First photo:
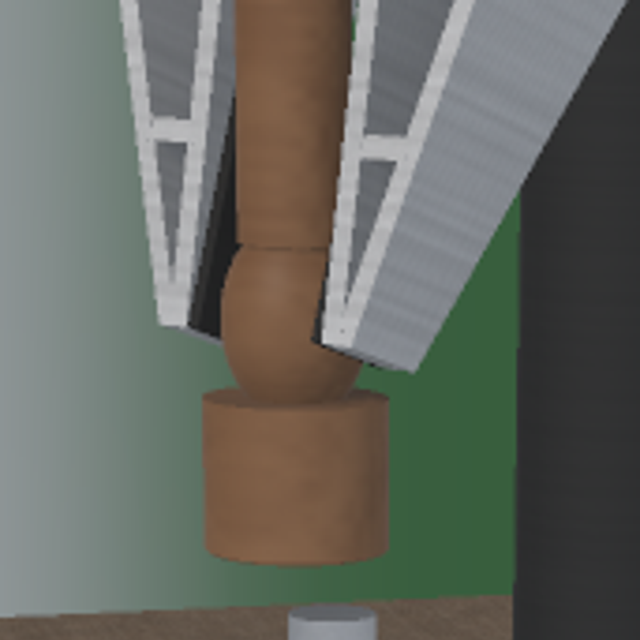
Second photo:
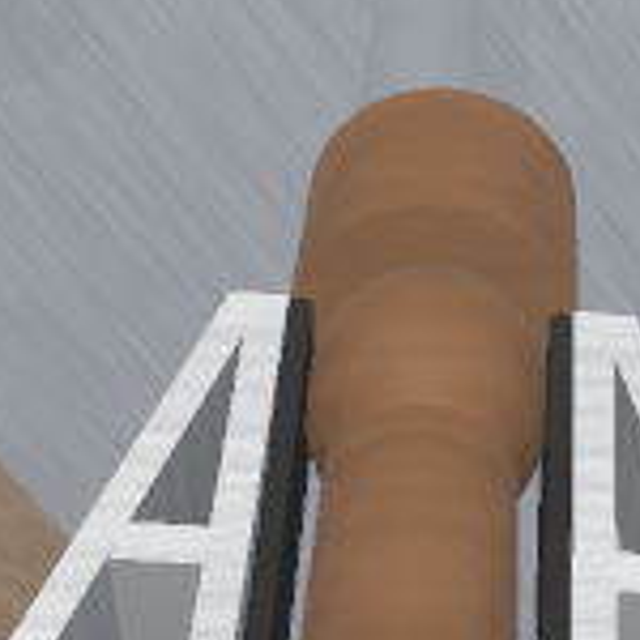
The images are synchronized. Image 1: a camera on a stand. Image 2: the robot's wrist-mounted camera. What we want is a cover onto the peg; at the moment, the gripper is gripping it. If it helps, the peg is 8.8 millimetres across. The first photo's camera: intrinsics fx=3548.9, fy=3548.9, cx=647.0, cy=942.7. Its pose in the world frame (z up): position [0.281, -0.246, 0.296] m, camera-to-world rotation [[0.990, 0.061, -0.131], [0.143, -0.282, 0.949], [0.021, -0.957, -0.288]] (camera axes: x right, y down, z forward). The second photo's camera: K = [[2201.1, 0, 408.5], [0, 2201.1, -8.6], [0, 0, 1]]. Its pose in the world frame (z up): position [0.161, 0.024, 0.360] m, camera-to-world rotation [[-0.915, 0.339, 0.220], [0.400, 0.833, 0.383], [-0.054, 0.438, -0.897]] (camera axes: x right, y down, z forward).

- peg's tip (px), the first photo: (331, 613)
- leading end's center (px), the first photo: (296, 549)
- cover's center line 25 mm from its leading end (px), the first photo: (295, 296)
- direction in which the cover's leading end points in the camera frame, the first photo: [-0.02, 0.96, 0.29]
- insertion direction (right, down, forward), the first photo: [-0.02, 0.96, 0.29]
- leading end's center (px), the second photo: (442, 202)
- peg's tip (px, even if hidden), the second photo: (409, 181)
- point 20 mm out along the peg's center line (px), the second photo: (392, 343)
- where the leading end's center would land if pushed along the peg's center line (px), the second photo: (446, 155)
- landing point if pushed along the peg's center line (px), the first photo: (297, 613)
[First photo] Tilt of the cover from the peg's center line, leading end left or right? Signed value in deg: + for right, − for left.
0.0
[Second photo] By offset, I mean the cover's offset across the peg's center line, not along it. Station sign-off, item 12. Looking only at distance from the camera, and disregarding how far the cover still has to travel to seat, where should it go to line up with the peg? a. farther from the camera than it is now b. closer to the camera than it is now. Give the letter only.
a
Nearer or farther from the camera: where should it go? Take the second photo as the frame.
farther
